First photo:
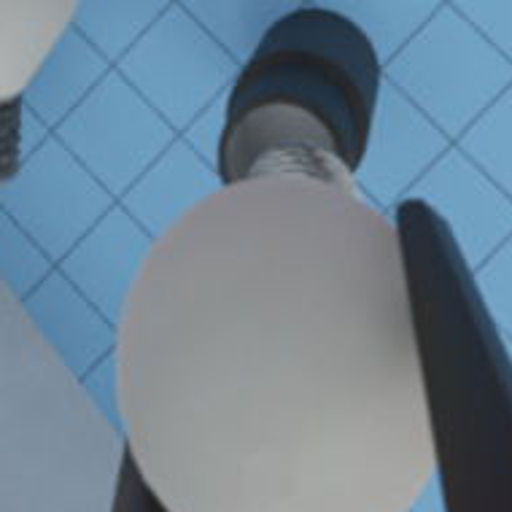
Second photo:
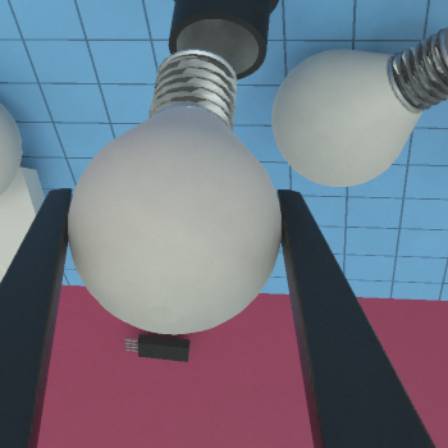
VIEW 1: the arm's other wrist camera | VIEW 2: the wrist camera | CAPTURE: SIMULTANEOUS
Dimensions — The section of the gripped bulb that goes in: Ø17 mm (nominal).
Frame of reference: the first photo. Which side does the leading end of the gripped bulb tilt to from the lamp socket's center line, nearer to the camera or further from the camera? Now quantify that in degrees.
Nearer, 3°
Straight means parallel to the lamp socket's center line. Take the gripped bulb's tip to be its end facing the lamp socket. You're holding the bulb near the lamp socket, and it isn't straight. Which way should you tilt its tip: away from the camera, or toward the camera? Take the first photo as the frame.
away
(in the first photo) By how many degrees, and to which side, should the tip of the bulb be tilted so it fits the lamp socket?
5° to the right
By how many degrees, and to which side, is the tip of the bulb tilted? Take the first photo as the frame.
5° to the left
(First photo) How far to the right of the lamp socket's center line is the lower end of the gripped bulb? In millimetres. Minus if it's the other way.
4.4
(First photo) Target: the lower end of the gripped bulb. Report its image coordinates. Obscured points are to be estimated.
(301, 195)
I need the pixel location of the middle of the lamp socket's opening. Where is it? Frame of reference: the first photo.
(281, 161)
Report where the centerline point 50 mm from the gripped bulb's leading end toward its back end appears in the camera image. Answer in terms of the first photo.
(276, 421)
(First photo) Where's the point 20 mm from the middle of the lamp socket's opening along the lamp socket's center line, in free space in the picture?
(262, 212)
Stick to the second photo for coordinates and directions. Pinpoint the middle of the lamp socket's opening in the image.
(217, 48)
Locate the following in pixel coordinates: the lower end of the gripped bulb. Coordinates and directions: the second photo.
(197, 78)
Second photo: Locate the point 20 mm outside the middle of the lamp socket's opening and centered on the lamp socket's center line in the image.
(208, 122)
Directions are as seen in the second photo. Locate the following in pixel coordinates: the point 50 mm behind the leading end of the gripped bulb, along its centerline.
(167, 276)
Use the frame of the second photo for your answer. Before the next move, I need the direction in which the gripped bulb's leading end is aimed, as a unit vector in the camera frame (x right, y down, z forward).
[0.10, -0.78, 0.62]
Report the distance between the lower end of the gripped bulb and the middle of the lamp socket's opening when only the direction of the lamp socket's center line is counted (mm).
11.6 mm
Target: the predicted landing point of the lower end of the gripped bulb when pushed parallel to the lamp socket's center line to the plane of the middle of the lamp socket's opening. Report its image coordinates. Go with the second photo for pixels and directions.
(203, 36)
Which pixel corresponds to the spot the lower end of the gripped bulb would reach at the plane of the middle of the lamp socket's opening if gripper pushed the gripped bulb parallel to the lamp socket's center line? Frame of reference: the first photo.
(310, 166)
